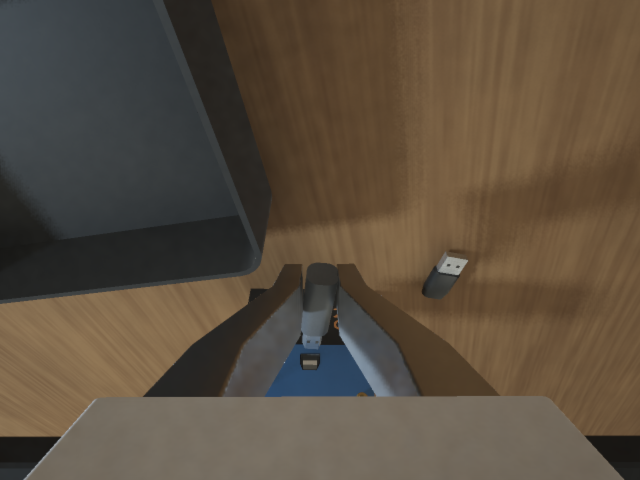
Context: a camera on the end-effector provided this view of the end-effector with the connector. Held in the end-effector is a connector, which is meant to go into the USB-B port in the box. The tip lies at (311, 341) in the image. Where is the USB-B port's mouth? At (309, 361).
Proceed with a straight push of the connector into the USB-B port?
Not yet. Swing the connector's tail end 6° left, pivoting on its tip. Shift the connector 1 mm left and 1 mm closer to the camera. Then push it straight in.
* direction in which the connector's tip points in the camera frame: [-0.10, 0.73, 0.68]
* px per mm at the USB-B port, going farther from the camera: 1.9
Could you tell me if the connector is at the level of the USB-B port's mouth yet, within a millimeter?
no
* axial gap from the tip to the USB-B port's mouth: 15 mm
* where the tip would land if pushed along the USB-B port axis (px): (312, 360)
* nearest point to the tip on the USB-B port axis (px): (309, 343)
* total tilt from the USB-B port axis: 6°
